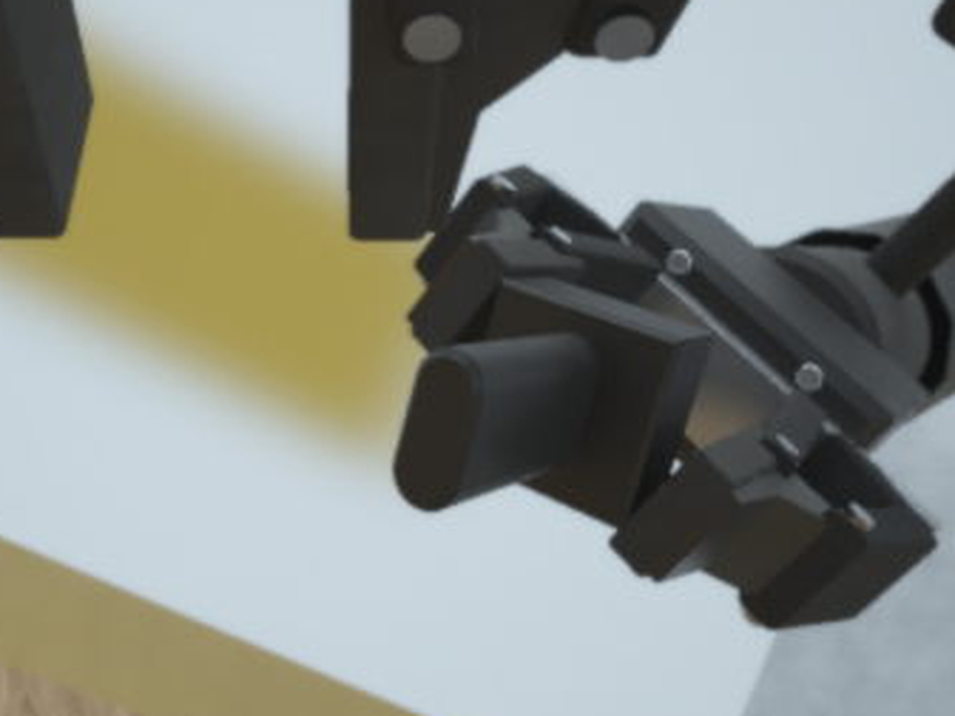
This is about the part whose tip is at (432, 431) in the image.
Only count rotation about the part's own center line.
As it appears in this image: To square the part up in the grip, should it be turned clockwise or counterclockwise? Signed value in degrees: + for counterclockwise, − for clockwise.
-24
